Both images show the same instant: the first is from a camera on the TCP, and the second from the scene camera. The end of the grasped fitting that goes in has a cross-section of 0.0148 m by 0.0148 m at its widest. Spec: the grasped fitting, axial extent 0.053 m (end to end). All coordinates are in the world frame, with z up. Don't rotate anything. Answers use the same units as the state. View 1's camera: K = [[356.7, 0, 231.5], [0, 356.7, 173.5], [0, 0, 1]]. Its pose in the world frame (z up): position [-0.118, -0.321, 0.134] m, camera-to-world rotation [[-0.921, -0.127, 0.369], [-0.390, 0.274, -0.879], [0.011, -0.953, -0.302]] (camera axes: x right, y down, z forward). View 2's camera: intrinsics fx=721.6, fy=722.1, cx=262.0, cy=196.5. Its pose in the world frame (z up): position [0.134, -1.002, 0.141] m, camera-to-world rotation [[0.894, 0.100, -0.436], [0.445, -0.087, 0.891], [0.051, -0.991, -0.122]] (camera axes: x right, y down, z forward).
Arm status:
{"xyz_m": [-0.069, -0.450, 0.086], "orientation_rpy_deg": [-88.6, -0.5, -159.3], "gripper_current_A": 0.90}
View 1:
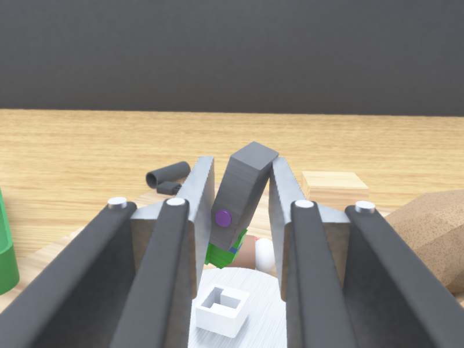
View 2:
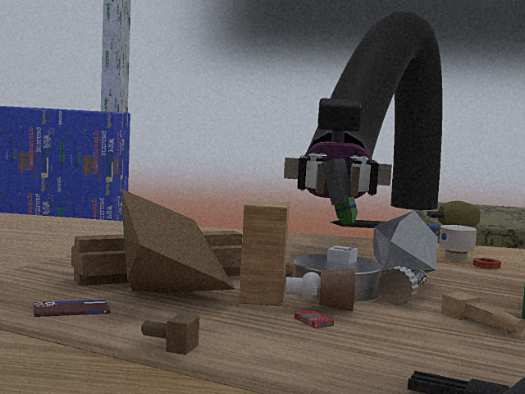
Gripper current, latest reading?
0.90 A
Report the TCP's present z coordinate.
0.086 m
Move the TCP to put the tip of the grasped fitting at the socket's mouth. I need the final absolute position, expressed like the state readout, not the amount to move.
[-0.071, -0.454, 0.065]
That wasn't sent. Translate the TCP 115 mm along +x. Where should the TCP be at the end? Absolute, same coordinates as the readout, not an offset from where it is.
[0.046, -0.450, 0.086]
